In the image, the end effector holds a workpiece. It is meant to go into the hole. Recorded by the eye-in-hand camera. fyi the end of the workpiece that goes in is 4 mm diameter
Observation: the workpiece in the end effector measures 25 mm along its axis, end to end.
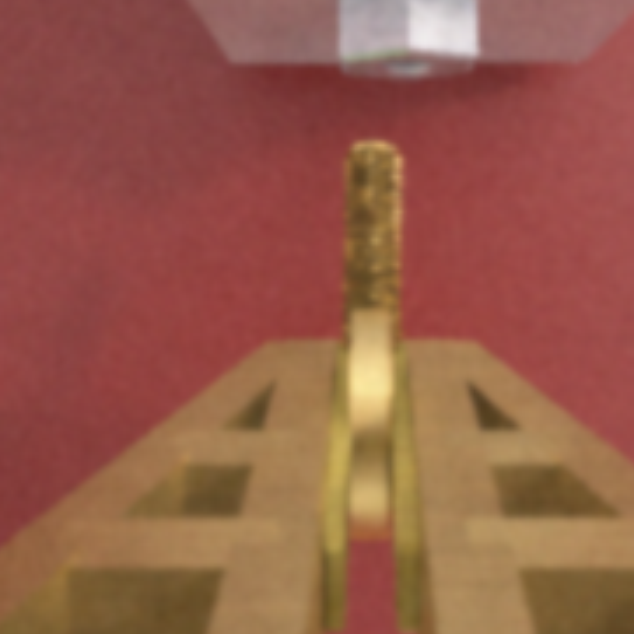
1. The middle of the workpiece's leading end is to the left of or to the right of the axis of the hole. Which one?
Left
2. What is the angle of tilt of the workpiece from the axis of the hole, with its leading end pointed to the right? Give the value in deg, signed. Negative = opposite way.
+1
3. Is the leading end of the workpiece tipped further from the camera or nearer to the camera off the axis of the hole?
Further
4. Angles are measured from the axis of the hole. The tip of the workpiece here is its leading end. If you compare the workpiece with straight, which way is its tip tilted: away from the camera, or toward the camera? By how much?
Away from the camera, 19 degrees
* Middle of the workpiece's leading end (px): (372, 153)
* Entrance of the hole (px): (407, 67)
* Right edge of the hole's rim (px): (435, 67)
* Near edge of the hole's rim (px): (408, 62)
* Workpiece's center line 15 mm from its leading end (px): (371, 368)
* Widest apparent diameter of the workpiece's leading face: 56 px
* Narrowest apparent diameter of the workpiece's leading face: 24 px
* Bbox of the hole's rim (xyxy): [379, 62, 435, 72]
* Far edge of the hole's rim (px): (407, 72)
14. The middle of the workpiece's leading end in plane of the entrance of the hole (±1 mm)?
No
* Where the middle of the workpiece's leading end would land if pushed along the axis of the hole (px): (371, 62)
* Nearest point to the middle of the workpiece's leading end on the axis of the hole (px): (409, 156)
